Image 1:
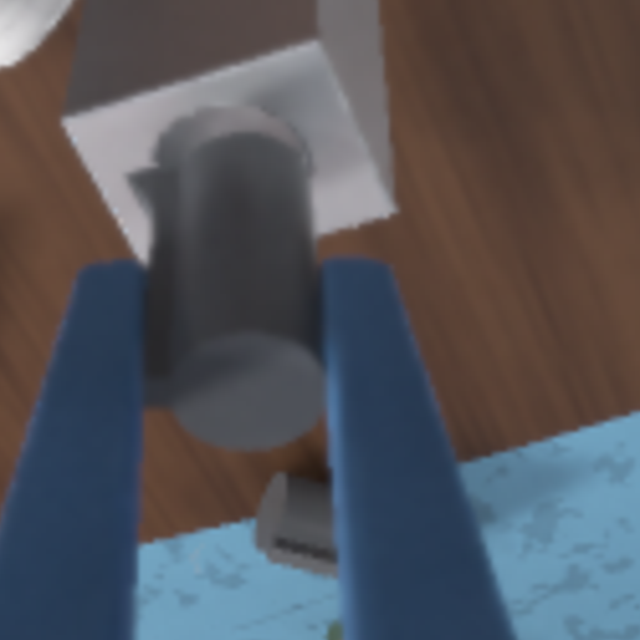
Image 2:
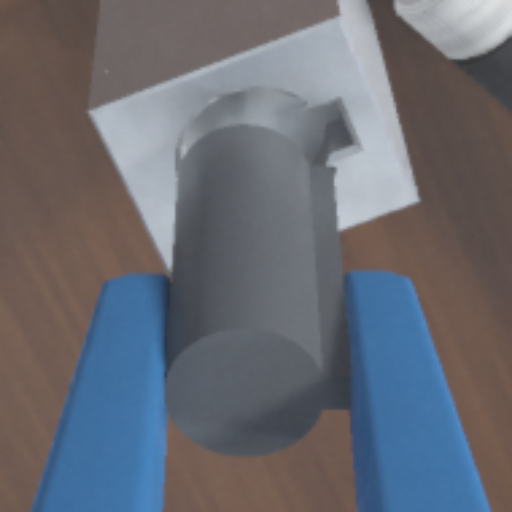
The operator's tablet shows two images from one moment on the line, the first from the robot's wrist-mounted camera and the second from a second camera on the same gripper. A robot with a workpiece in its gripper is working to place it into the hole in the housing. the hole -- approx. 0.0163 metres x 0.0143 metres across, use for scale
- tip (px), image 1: (244, 188)
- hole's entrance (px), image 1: (231, 170)
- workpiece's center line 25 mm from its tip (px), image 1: (248, 362)
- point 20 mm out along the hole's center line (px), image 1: (224, 312)
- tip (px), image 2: (244, 181)
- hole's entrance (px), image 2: (256, 159)
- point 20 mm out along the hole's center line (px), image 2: (266, 279)
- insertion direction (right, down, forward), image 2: [-0.03, -0.35, 0.94]
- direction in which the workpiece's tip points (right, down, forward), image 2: [0.00, -0.40, 0.91]
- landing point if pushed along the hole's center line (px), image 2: (242, 164)
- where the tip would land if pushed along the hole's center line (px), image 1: (244, 167)
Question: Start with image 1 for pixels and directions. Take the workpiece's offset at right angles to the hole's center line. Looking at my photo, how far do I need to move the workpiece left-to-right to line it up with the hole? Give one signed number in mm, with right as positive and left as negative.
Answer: -1.3 mm
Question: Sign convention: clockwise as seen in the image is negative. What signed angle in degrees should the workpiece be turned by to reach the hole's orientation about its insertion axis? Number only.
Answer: 21.1
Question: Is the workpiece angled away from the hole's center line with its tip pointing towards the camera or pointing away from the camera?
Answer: away
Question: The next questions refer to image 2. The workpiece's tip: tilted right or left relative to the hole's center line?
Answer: right
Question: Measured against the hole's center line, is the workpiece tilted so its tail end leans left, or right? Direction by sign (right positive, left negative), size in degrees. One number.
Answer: -2.2
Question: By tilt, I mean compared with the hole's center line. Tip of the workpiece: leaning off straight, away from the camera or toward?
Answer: Toward
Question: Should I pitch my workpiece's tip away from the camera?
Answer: Yes.
